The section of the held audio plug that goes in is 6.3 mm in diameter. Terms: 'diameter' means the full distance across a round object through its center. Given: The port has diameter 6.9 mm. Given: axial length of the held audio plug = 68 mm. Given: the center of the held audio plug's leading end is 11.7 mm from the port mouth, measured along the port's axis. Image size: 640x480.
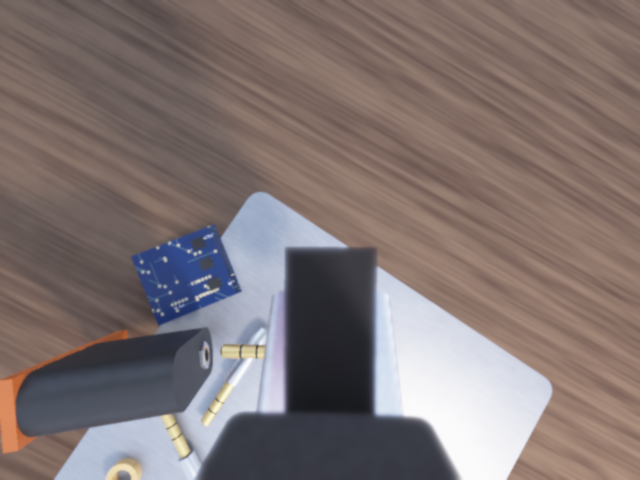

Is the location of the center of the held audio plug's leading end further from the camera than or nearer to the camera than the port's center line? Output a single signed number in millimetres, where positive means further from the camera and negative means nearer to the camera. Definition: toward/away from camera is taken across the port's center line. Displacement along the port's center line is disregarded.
-18
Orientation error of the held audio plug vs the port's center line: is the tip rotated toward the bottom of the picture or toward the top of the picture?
up
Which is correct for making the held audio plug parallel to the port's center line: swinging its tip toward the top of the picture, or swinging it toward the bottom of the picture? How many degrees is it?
down, 9°
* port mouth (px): (206, 354)
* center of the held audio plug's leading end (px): (221, 350)
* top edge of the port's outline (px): (206, 347)
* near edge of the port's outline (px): (204, 354)
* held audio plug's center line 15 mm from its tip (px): (253, 351)
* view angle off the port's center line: 76°
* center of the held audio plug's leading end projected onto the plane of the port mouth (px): (196, 354)
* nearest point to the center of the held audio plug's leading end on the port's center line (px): (229, 351)
